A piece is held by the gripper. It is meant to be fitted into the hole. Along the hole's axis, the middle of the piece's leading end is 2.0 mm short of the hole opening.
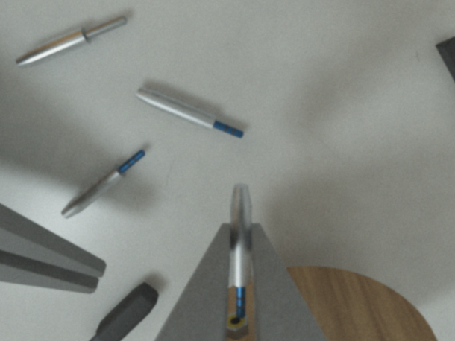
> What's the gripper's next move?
Swing the piece's rear end 7° left and 4° towards the camera, pivoting on its leading end. Shift the piece 2 mm left and 1 mm away from the camera. Then push it straight in.
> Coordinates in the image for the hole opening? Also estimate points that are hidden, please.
x=235, y=321
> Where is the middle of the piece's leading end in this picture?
x=240, y=316
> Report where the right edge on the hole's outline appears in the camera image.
x=240, y=320
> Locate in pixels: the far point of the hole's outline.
x=234, y=317
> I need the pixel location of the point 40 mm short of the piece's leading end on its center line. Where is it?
x=240, y=210
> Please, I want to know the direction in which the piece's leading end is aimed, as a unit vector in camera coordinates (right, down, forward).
[0.00, 0.98, 0.18]
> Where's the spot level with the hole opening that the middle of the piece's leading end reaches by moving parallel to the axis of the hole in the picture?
x=241, y=321
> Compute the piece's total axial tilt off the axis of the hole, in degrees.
8°
